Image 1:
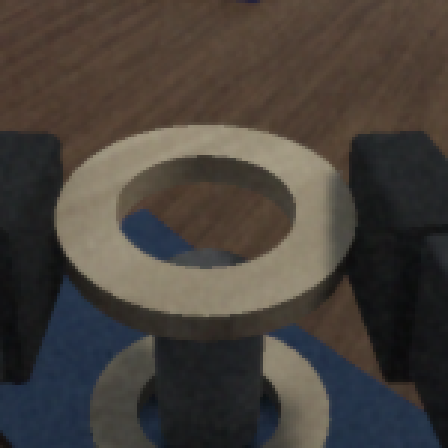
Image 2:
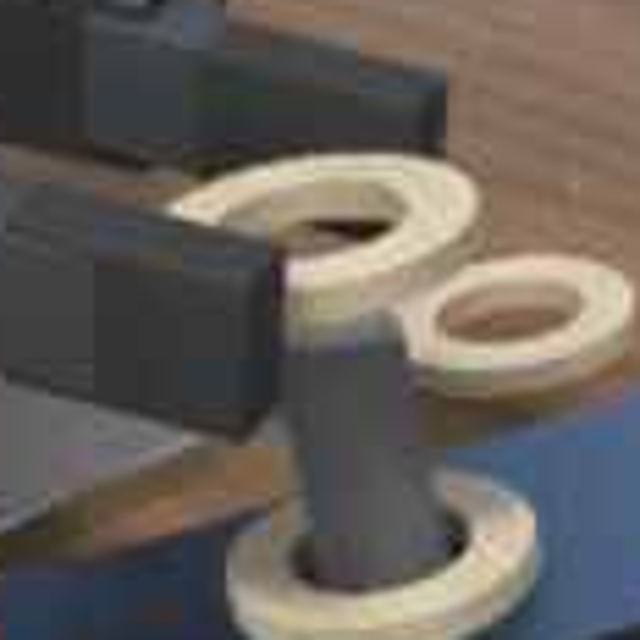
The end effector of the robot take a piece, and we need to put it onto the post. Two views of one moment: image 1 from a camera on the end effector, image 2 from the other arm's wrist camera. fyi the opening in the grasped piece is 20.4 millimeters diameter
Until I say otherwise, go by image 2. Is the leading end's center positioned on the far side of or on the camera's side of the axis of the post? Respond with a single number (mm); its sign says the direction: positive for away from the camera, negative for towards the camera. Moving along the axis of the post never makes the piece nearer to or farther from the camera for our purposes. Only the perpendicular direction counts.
0.3
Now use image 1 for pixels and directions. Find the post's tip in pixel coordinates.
[208, 280]
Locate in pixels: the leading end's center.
[206, 235]
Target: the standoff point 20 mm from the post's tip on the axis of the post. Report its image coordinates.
[208, 152]
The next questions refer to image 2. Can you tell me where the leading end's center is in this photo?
[319, 257]
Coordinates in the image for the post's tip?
[332, 324]
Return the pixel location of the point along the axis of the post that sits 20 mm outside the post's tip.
[294, 149]
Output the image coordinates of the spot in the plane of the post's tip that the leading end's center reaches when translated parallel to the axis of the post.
[333, 323]
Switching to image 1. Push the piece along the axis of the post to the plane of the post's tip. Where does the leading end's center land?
[206, 280]
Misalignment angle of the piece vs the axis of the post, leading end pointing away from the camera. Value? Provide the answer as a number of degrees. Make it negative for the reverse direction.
0
